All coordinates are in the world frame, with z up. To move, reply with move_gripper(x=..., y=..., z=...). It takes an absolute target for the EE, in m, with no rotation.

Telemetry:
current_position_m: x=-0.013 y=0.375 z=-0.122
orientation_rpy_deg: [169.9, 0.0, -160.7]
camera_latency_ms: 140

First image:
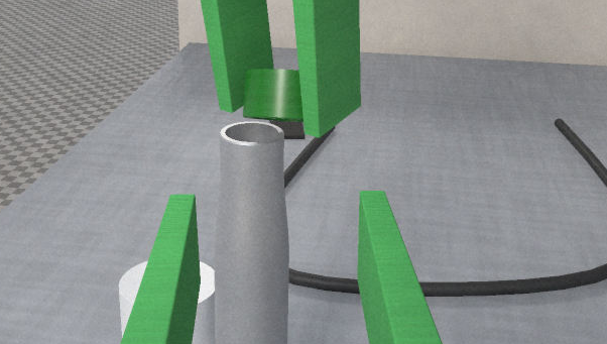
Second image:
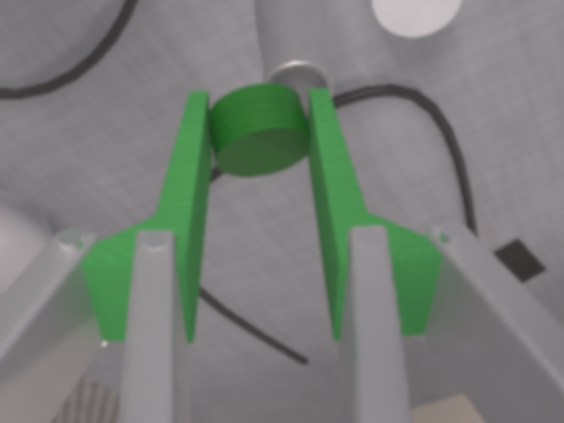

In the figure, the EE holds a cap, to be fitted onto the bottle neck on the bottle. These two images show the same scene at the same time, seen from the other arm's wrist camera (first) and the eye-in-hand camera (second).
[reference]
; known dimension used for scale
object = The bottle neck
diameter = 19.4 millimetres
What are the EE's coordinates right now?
x=-0.013 y=0.375 z=-0.122

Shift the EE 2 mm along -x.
move_gripper(x=-0.015, y=0.375, z=-0.122)
